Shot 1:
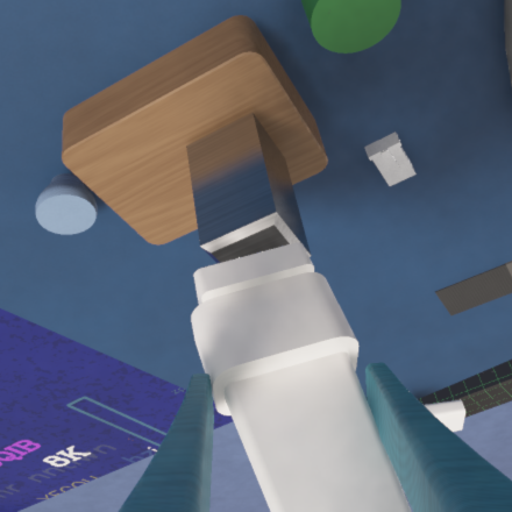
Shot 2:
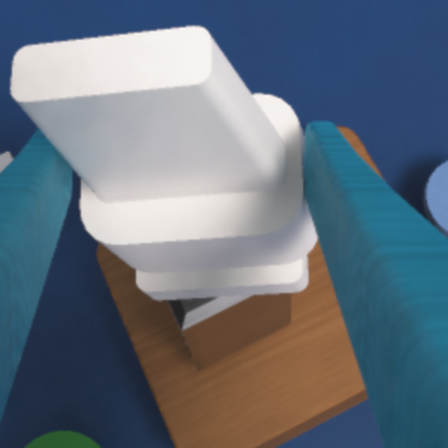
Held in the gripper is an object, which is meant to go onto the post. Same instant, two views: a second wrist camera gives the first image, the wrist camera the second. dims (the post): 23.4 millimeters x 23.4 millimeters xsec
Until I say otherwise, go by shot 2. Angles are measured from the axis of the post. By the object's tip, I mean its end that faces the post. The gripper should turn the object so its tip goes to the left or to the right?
So the tip goes to the left.
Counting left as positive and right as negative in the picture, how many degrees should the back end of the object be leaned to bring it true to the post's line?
-9°
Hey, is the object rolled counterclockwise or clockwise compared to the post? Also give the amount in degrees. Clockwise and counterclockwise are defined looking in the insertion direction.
clockwise, 25°
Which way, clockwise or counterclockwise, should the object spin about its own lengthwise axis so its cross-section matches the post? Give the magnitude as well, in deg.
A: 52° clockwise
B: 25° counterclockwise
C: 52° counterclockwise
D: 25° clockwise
B
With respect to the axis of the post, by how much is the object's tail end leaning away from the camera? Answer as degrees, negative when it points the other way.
-1
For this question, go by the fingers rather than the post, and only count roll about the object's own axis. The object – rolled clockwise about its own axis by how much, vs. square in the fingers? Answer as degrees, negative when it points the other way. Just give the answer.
-1
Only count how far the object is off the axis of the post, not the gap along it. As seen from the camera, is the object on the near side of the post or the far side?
far
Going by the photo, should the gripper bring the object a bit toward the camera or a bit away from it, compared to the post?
A bit toward the camera, 2.4 mm.
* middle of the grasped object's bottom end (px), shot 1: [250, 289]
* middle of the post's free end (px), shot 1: [257, 256]
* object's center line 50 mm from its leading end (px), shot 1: [318, 455]
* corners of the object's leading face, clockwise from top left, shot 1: [192, 269], [302, 239], [302, 307], [203, 335]
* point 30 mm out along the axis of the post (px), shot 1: [276, 349]
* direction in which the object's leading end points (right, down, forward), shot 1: [-0.24, -0.70, 0.68]
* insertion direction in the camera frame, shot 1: [-0.09, -0.76, 0.65]
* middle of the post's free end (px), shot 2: [210, 245]
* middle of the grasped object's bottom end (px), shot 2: [225, 215]
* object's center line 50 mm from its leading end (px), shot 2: [154, 123]
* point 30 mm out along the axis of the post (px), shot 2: [199, 192]
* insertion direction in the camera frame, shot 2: [0.08, 0.52, 0.85]
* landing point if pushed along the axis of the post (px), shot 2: [227, 229]
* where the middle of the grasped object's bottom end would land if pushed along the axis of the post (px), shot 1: [246, 265]
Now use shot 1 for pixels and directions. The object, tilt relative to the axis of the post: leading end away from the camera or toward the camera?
away
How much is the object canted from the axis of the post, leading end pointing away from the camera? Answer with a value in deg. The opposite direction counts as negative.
2
